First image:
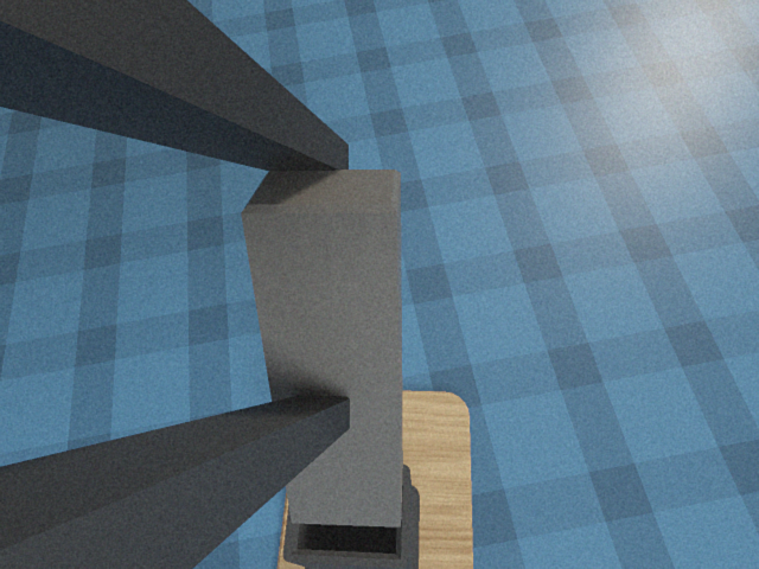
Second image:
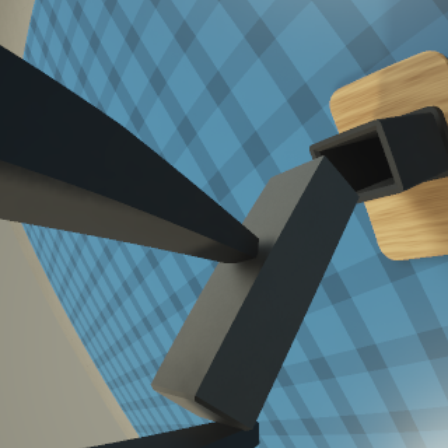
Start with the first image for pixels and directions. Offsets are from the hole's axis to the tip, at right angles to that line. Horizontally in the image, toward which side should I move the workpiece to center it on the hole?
The left.

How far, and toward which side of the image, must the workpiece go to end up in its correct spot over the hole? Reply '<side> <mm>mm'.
left 2mm

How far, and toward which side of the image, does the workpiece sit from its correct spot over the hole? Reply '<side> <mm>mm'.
right 2mm

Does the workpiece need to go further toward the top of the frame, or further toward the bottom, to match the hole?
Further toward the bottom

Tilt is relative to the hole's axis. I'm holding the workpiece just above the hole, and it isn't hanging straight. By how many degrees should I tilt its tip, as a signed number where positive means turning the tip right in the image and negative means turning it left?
2°

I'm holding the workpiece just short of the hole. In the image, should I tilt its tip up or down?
Up

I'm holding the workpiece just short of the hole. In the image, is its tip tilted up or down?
Down

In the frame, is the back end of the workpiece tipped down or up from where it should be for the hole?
up
